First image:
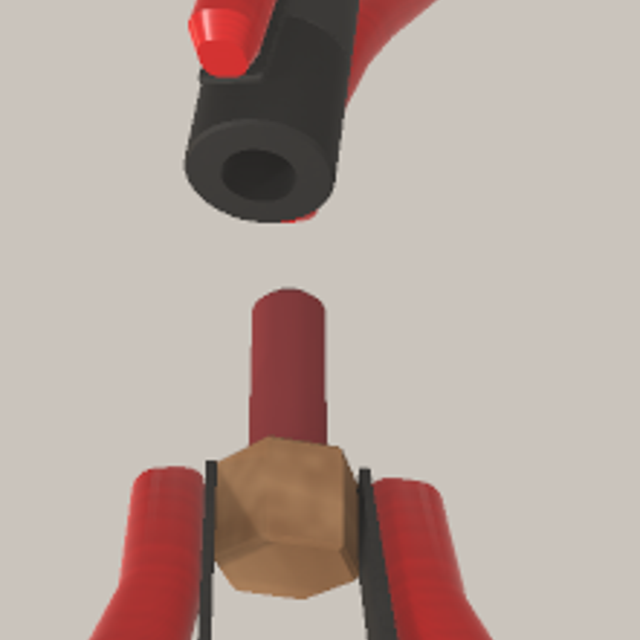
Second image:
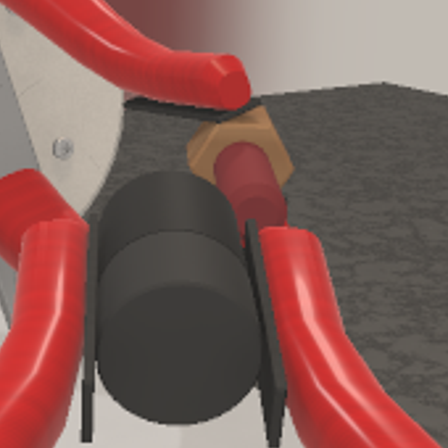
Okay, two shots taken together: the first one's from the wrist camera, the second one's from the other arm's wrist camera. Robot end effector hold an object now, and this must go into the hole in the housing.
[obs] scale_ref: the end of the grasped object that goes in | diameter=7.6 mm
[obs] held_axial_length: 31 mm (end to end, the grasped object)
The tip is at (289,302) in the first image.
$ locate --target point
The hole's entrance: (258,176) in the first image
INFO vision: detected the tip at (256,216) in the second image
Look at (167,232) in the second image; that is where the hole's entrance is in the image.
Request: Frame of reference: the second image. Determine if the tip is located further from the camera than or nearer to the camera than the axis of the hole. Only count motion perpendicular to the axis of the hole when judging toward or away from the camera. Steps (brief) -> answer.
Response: The second image: tip at (256,216), hole at (167,232)
The first image: tip at (289,302), hole at (258,176)
Let g be the gap along the axis, d the offset away from the second image's camera, and s the offset to the right in the second image
s ≈ 10.3 mm
In the second image it looks 0.9 mm out along the axis: 0.44 g - 0.89 d + 0.08 s = 0.9
In the first image it looks 12.3 mm out along the axis: 0.75 g - 0.1 d + 0.65 s = 12.3
Solving: g = 8.0 mm, d = 3.9 mm
So: Further

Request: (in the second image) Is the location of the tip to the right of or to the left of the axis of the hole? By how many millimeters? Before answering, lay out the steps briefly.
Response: Tip at (256,216), hole at (167,232)
Gap along the axis ≈ 8.1 mm
Pushed straight in, it lands at (264,247)
Its miss has a component of 92.1 px to the right
Scale that way ≈ 8.99 px/mm
Offset = 92.1 / 8.99 = 10.2 mm
So: 10.2 mm right

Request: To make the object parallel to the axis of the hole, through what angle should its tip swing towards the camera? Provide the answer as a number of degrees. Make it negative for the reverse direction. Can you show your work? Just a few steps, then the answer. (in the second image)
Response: Tip at (256,216)
30 mm back along its center line: (236,148)
If it were straight, that would be at (233,126)
The difference has a component of 22.2 px further from the camera
At about 6.56 px/mm, that's 22.2 / 6.56 = 3.4 mm
Its rear end leans asin(3.4 / 30) = 7° that way, so its tip points nearer to the camera
So: -7
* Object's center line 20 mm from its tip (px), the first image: (287,469)
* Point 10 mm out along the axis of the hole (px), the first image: (244,253)
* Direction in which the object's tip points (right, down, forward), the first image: [0.06, -0.84, 0.54]
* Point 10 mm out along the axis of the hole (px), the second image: (164,195)
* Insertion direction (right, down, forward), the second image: [-0.01, 0.41, -0.91]
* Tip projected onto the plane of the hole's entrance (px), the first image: (298,242)

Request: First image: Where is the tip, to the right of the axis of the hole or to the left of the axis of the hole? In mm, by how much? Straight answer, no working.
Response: 5.2 mm right

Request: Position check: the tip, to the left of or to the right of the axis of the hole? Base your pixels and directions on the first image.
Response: Right

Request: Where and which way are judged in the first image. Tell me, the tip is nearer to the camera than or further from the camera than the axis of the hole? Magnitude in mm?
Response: 9.6 mm further

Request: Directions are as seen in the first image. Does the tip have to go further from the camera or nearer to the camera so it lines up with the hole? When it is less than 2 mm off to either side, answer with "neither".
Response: Nearer
